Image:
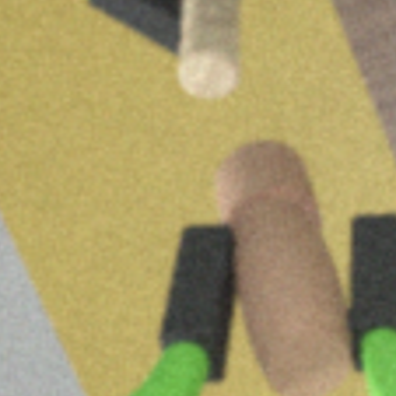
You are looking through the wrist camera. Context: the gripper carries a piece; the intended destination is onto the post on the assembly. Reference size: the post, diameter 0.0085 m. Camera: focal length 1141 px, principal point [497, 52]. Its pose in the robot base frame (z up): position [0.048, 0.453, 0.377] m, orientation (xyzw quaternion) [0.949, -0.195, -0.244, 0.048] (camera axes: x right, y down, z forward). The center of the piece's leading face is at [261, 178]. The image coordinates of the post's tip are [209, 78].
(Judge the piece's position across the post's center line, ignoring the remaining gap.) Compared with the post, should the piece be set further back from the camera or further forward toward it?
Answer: Further forward
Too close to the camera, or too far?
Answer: Too far.
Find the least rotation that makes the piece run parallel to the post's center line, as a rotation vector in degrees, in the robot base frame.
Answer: [2, -8, -8]
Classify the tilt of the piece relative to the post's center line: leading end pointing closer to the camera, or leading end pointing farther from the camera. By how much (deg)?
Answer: 10° farther
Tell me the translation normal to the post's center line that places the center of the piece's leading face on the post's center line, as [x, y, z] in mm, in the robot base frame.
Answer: [0.6, 8.5, 6.8]
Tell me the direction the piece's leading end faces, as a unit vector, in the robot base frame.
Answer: [-0.51, 0.52, -0.69]
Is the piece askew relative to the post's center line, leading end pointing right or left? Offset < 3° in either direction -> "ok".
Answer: Left
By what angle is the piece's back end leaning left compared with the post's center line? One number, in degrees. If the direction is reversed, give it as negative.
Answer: -7
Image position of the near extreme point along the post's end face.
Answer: [209, 58]
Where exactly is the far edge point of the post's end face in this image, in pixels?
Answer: [209, 97]
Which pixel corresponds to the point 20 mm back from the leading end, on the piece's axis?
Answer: [283, 263]
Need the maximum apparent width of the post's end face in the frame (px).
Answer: 50
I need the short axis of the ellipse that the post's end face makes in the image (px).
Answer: 39
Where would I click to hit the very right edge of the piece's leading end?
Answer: [306, 175]
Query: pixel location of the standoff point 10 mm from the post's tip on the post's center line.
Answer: [208, 122]
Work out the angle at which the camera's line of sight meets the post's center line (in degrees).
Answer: 37
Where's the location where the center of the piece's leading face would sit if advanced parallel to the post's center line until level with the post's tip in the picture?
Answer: [260, 122]
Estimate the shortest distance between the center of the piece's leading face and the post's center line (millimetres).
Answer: 10.9
